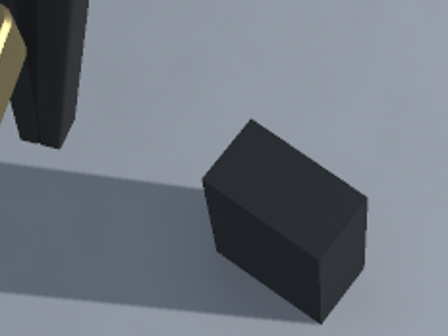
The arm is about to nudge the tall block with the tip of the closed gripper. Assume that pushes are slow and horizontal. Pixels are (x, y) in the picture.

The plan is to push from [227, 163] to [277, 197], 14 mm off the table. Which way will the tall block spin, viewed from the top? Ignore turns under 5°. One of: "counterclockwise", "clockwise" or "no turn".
clockwise
